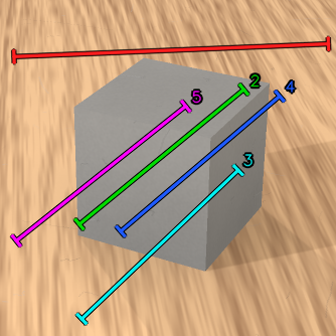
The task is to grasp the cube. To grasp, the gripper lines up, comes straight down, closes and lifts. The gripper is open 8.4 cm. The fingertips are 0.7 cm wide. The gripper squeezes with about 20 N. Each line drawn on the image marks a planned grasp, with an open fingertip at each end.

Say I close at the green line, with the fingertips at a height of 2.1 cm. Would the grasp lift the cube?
Yes
